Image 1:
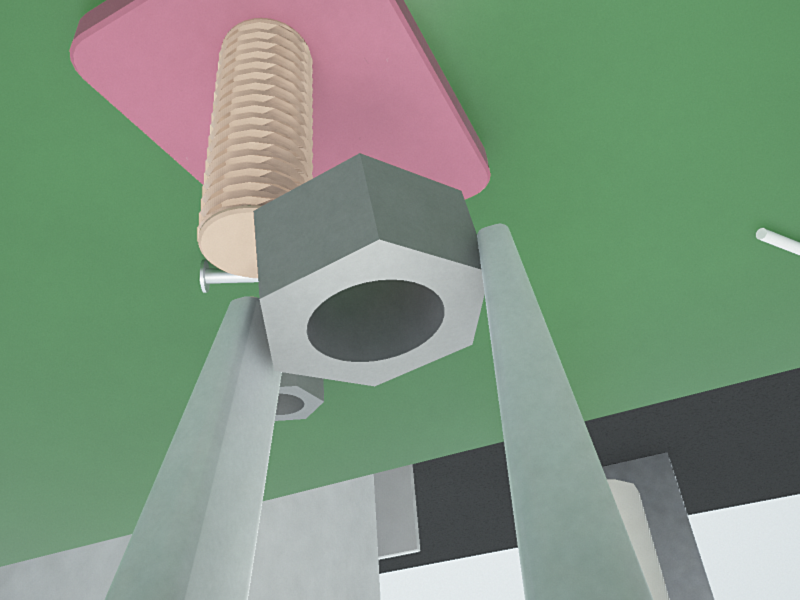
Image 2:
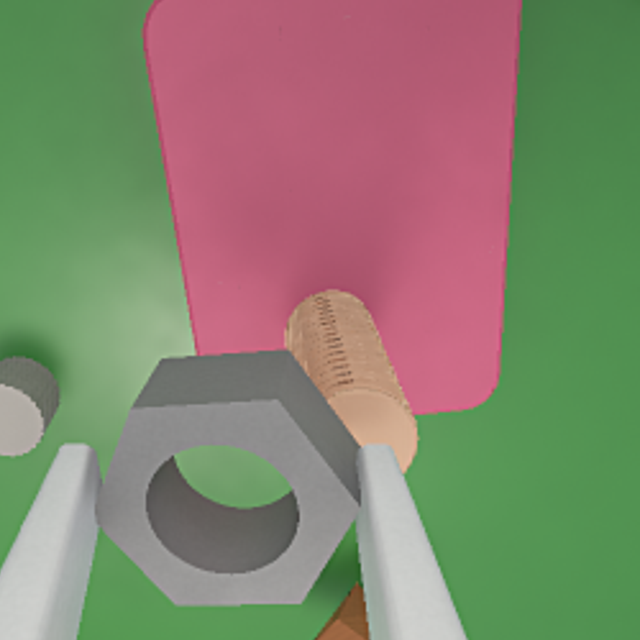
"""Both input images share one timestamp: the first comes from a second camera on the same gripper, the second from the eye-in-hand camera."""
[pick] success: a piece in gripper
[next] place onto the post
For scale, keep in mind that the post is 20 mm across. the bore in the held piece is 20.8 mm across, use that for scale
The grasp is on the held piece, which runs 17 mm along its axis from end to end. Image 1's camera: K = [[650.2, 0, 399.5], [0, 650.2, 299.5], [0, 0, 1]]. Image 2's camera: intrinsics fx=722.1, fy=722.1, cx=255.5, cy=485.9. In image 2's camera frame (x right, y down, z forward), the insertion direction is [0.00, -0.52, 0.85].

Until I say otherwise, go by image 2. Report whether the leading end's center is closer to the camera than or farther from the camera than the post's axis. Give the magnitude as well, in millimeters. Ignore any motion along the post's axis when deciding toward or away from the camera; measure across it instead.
4 mm closer
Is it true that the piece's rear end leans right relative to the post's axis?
No
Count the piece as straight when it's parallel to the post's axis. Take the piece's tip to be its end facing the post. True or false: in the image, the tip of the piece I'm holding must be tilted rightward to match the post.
False
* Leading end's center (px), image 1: [359, 240]
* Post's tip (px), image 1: [255, 247]
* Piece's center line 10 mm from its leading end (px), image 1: [369, 287]
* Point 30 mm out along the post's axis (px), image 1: [246, 407]
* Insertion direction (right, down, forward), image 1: [-0.08, -0.83, 0.56]
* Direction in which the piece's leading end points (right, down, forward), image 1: [-0.18, -0.79, 0.59]
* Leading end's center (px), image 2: [239, 451]
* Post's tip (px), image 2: [358, 446]
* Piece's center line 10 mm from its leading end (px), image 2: [229, 485]
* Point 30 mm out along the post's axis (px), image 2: [387, 560]
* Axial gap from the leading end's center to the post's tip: 4 mm
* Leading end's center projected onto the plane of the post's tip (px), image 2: [239, 439]
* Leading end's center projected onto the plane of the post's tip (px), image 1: [358, 221]
